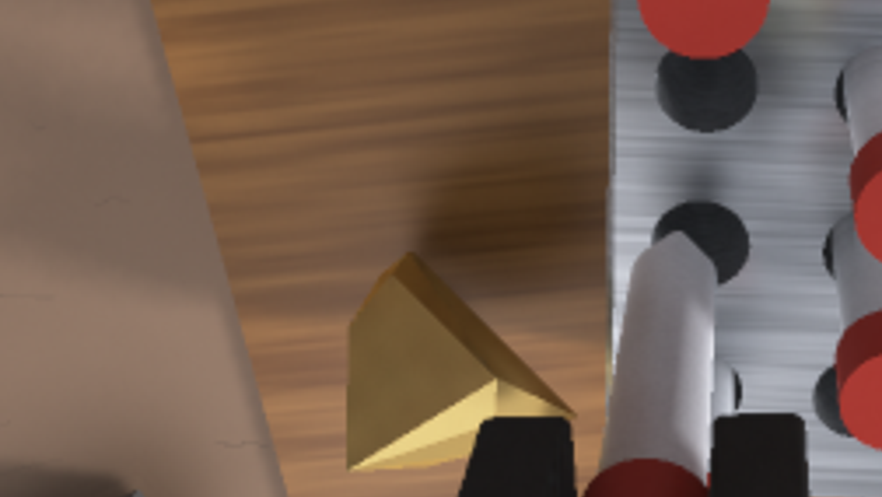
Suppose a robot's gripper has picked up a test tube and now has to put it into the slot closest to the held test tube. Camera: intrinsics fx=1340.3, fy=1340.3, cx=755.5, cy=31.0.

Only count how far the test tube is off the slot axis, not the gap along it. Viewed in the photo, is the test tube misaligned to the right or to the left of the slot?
Left
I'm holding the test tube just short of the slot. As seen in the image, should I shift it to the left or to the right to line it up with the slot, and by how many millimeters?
To the right, 3.5 mm
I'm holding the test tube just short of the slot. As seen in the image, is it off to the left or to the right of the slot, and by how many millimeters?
To the left, 3.5 mm
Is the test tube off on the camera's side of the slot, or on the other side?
the camera's side
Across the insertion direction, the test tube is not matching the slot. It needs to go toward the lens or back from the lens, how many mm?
Back from the lens, 2.3 mm.
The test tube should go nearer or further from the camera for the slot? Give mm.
Further, 2.3 mm.
